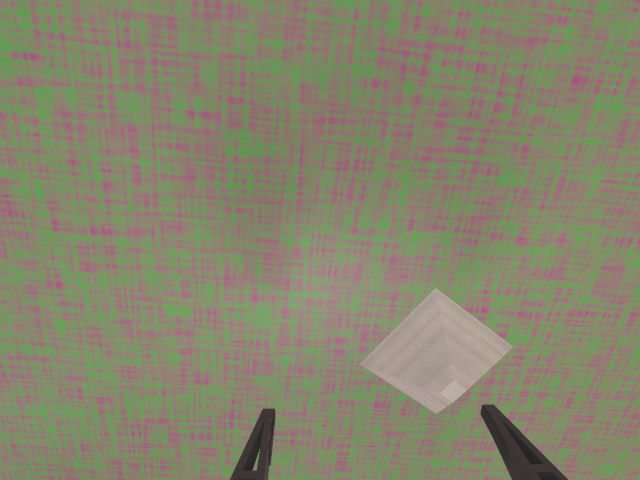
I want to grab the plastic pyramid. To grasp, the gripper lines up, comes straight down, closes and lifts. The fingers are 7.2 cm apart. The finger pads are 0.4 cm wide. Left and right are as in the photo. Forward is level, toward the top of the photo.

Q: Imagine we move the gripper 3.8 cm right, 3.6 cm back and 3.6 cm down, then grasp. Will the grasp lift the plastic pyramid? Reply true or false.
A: false

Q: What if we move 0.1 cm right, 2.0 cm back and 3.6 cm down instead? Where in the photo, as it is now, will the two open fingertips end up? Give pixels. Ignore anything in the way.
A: (285, 385) and (443, 382)

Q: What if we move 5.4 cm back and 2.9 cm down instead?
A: (285, 453) and (438, 450)

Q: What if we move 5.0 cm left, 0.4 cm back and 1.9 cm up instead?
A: (104, 474) and (343, 469)

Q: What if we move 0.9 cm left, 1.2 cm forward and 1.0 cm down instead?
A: (250, 367) and (449, 364)

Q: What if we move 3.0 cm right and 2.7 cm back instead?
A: (359, 466) and (548, 462)

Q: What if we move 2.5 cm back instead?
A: (278, 464) and (470, 460)

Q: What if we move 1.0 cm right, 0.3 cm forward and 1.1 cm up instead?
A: (305, 432) and (529, 428)
